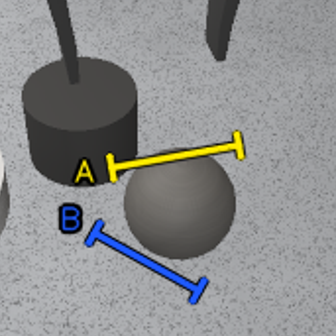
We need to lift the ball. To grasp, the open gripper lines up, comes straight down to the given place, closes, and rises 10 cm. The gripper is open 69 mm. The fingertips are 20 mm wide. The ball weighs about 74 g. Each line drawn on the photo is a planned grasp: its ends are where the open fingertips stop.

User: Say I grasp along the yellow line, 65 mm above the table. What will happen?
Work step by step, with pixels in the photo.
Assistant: Open fingertips: [111, 167] and [238, 145]
Way in: clear.
Between the pads: nothing. They close 4 mm short of it.
Answer: The fingers miss it, and close on air.
